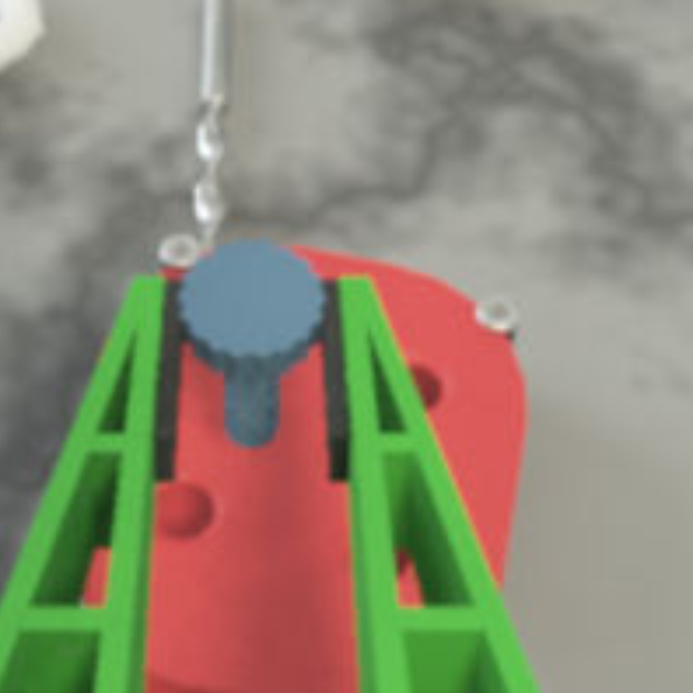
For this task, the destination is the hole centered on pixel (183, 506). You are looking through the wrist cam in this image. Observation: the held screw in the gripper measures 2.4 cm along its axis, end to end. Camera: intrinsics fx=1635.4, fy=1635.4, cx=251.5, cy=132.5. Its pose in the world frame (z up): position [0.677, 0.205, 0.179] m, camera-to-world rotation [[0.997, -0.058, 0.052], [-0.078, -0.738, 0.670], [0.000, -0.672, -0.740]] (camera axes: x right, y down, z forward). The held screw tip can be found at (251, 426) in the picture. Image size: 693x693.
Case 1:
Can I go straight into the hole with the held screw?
Not yet. Move the held screw 7.8 mm to the left and 3.2 mm toward the viewer. Then guide it straight in.
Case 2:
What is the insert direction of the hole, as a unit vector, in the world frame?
[0.00, 0.00, -1.00]
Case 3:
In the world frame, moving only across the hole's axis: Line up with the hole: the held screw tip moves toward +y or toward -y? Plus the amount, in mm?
-y, 2.9 mm
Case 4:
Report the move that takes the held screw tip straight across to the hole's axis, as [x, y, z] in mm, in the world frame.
[-7.9, -2.9, 0.0]
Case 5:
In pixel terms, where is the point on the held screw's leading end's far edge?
(250, 404)
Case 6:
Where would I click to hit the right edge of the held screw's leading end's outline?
(278, 425)
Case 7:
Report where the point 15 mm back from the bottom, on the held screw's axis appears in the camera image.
(251, 347)
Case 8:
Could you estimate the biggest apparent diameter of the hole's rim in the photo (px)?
63 px
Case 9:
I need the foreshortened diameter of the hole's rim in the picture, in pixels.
56 px
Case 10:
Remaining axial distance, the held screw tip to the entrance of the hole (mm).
11.0 mm
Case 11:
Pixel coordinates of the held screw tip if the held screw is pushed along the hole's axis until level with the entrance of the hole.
(251, 479)
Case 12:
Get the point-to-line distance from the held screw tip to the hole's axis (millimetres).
8.4 mm
